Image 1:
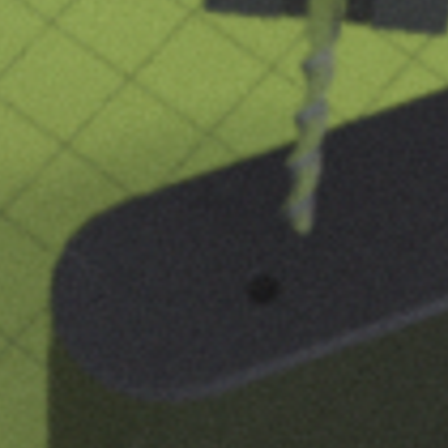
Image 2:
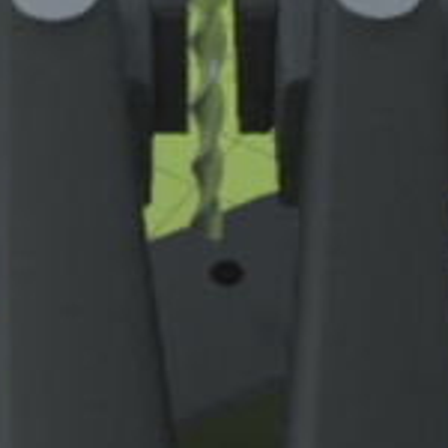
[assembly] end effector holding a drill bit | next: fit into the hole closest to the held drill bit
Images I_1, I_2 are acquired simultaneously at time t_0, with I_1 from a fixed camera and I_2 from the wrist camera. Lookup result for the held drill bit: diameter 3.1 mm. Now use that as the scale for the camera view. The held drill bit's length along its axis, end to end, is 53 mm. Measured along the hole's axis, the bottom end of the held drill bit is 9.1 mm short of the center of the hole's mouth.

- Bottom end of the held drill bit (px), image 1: (295, 221)
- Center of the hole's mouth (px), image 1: (262, 288)
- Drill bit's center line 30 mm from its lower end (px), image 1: (322, 28)
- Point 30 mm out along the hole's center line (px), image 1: (286, 107)
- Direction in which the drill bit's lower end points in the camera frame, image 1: [-0.02, 0.34, 0.94]
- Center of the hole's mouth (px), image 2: (227, 272)
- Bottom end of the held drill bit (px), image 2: (205, 231)
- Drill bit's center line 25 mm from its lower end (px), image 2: (208, 39)
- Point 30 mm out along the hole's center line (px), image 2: (233, 59)
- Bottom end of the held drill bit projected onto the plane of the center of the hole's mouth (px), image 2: (205, 287)
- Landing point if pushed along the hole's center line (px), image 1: (287, 272)
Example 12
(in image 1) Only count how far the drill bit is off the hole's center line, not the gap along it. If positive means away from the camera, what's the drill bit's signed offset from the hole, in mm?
+2.0 mm
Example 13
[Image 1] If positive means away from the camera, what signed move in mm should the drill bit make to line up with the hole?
-2.0 mm
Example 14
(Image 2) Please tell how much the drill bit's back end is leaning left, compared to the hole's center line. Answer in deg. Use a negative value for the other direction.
0
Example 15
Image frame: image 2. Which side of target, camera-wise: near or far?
Near.
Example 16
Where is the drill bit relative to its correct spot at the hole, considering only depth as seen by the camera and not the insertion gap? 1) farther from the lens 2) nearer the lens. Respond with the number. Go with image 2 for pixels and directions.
2
